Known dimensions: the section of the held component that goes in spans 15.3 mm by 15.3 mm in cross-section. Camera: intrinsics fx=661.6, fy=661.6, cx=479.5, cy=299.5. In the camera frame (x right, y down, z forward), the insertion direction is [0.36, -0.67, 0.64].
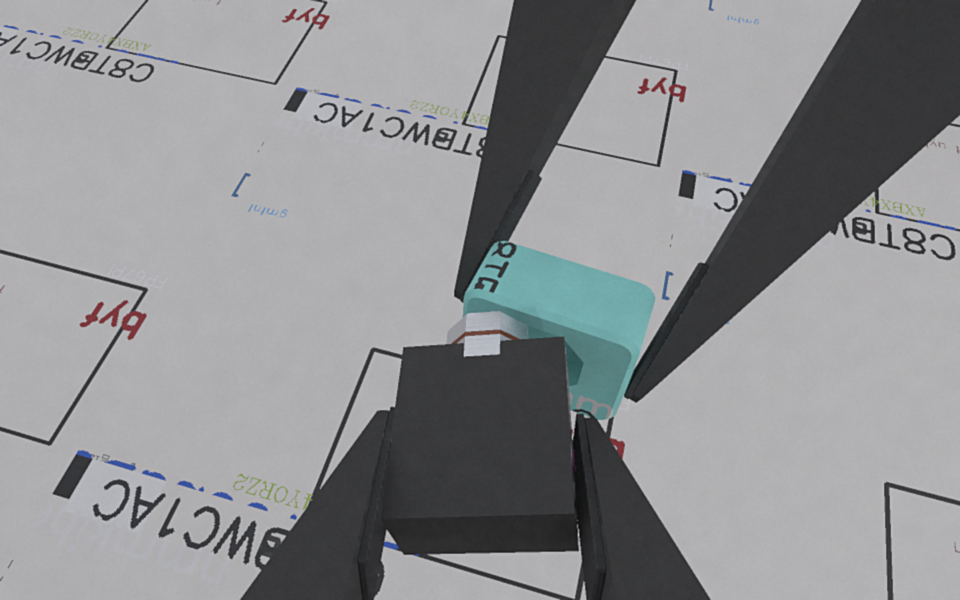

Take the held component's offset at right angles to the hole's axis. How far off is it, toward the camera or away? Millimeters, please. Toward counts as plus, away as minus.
+4.2 mm

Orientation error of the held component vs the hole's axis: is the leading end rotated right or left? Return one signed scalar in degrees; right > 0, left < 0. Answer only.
-19.5

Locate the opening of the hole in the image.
(538, 359)

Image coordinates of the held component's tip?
(489, 335)

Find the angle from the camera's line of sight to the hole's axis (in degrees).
52.4 degrees

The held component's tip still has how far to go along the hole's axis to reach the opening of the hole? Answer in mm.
3.1 mm

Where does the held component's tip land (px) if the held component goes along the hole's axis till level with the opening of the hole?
(495, 324)
